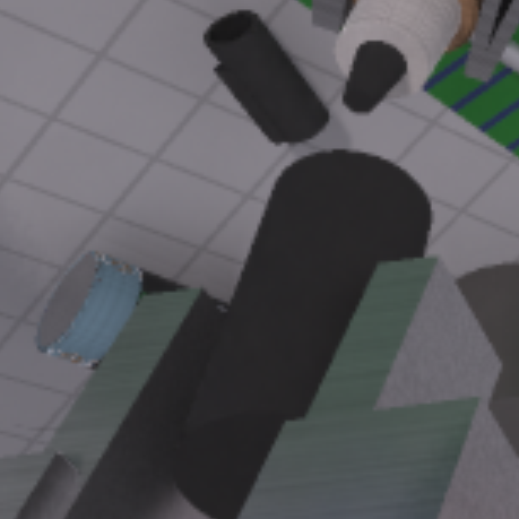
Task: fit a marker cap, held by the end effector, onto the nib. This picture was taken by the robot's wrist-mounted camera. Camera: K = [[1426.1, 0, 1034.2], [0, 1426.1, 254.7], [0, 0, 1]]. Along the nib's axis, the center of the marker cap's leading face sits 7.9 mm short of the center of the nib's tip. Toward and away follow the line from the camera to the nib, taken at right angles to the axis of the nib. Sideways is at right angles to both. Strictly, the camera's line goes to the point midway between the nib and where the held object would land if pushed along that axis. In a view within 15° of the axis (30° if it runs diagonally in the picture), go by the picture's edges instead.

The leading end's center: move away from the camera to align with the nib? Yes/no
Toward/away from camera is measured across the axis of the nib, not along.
no
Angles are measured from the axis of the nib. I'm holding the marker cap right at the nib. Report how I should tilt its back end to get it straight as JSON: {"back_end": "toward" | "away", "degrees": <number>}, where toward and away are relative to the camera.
{"back_end": "away", "degrees": 6}
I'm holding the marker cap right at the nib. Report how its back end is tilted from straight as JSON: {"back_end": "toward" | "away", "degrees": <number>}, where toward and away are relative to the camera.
{"back_end": "toward", "degrees": 6}
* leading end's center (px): (353, 208)
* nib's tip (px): (358, 101)
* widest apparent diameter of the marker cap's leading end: 162 px
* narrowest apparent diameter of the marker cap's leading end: 114 px
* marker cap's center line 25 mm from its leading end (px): (304, 375)
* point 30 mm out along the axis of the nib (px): (247, 296)
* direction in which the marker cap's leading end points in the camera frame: [-0.18, -0.63, 0.75]
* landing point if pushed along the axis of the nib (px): (377, 162)
